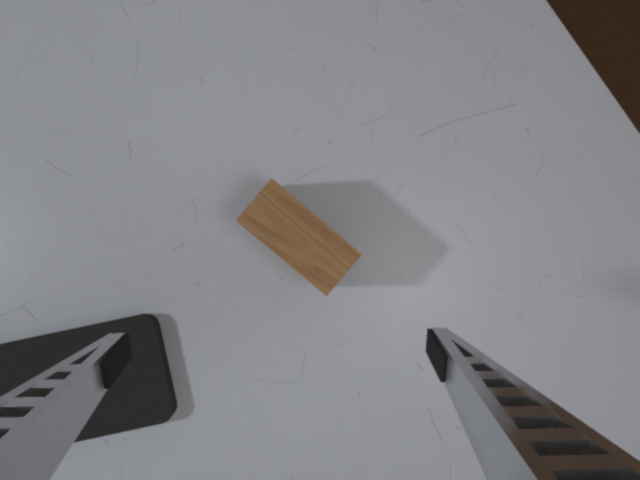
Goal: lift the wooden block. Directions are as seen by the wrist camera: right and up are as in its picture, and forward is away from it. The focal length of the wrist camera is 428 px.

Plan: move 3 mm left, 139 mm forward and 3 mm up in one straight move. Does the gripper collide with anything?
No

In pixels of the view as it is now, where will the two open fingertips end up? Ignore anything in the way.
(221, 286) and (367, 284)

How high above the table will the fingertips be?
25 mm
